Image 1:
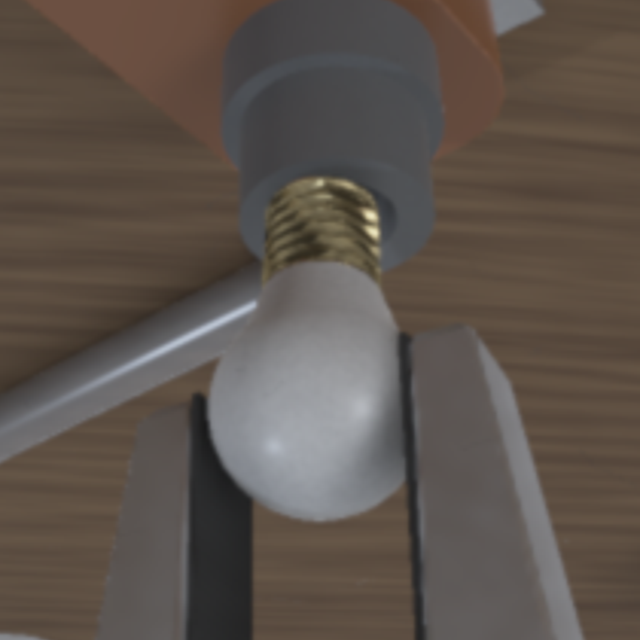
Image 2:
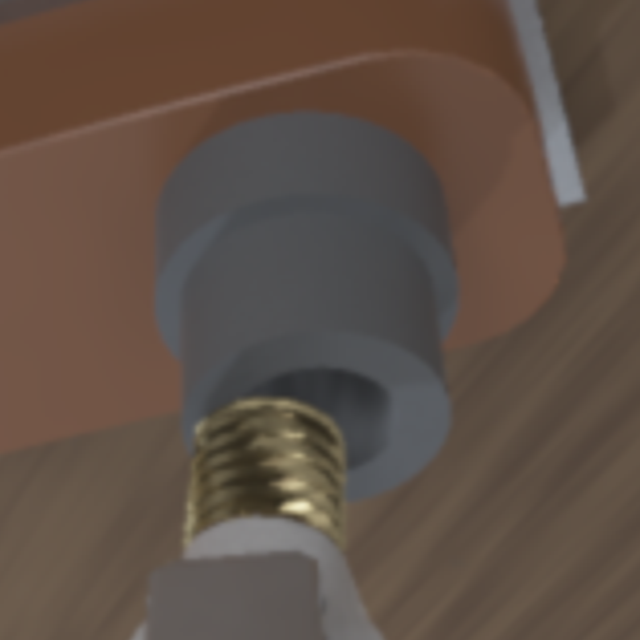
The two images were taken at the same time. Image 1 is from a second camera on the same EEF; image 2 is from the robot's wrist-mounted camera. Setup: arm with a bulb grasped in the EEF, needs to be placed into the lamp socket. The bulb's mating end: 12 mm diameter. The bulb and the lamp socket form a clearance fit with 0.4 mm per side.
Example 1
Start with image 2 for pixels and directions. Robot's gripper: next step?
Swing the bulb's tail end 4° to the right, pivoting on its leading end. Move the bulb 0.004 m to the right. Then push it straight in.
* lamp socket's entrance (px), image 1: [337, 221]
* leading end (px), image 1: [322, 212]
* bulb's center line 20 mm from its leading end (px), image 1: [320, 365]
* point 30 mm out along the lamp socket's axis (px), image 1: [348, 468]
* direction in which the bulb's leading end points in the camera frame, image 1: [0.00, -0.84, 0.54]
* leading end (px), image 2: [269, 442]
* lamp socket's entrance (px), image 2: [316, 423]
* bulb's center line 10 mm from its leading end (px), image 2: [265, 545]
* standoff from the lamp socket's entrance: 0.001 m
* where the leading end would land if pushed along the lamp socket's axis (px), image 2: [268, 428]
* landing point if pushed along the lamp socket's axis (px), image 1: [321, 202]
